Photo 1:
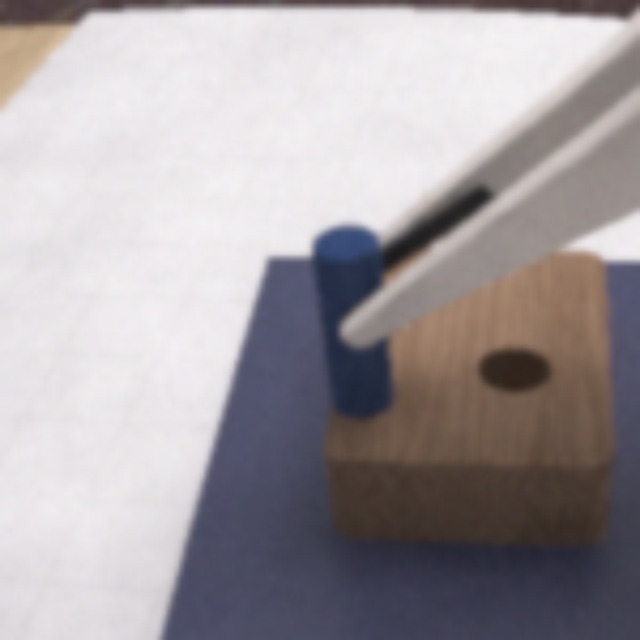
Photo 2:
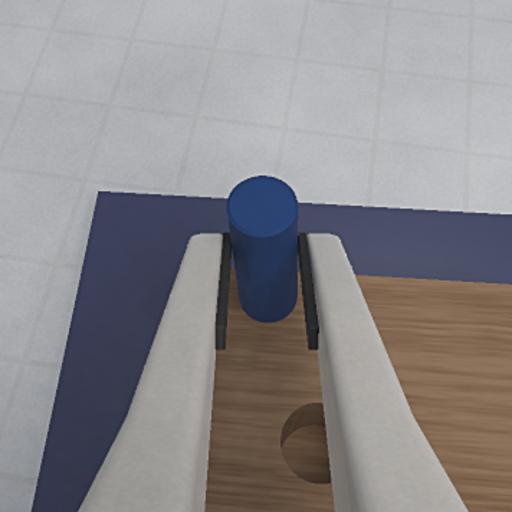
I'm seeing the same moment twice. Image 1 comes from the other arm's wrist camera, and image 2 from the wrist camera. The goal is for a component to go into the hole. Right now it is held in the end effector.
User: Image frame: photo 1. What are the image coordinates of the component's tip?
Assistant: [363, 401]
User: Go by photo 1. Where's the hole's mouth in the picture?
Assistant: [514, 369]
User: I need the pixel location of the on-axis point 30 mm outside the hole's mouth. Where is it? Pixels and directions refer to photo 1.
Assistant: [515, 251]
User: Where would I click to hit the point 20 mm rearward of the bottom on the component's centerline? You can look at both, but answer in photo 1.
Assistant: [354, 324]
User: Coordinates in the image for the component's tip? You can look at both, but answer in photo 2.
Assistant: [268, 296]
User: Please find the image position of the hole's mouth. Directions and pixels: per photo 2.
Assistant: [320, 442]
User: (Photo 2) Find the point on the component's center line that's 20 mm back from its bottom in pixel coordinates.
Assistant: [265, 255]
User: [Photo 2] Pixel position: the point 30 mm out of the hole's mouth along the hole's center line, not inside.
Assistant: [330, 400]
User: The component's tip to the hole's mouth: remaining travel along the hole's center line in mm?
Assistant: 0 mm
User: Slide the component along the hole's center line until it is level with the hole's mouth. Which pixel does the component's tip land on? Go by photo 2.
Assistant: [268, 297]
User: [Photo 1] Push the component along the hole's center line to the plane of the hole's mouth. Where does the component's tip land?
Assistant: [363, 402]
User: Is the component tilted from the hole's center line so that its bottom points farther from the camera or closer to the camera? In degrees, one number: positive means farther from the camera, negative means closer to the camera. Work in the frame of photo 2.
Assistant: -1.3
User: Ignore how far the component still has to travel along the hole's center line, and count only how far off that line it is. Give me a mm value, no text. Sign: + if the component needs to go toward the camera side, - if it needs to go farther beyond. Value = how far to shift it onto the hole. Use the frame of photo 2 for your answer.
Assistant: 30
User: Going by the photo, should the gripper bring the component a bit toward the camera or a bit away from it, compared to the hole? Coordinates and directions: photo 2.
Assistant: A bit toward the camera, 30 mm.
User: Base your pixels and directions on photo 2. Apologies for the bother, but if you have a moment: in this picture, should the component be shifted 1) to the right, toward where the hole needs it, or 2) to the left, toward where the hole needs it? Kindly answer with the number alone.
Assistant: 1
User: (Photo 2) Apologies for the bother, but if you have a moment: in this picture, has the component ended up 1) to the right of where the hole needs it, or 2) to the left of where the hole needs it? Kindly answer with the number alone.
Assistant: 2
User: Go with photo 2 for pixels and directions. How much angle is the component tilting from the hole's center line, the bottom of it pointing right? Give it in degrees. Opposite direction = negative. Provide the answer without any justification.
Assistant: +1.9
